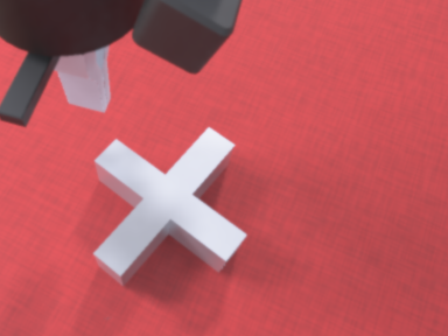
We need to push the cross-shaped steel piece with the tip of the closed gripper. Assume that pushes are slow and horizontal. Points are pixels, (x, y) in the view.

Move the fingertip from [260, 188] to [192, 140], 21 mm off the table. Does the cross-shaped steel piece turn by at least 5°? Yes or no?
Yes

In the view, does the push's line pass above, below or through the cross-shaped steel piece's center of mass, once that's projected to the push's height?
Above it

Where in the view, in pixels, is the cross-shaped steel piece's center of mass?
[167, 205]
